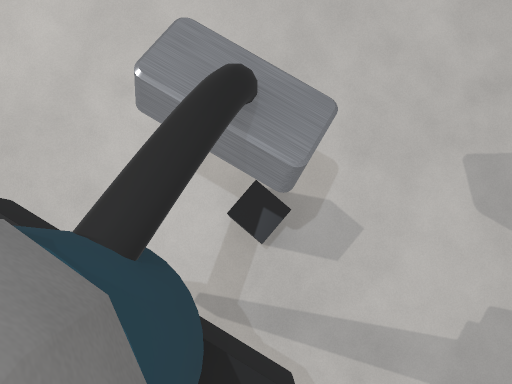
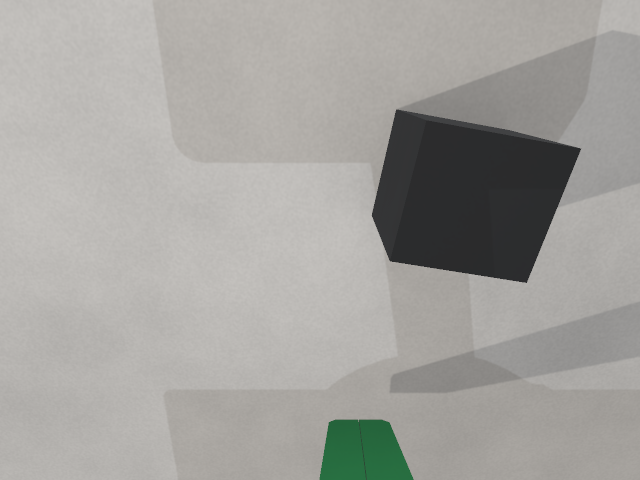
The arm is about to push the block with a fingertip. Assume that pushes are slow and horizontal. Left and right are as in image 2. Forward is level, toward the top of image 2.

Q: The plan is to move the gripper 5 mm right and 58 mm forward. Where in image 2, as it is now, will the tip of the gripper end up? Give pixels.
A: (391, 200)

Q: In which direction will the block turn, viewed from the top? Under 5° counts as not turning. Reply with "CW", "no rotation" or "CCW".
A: CW
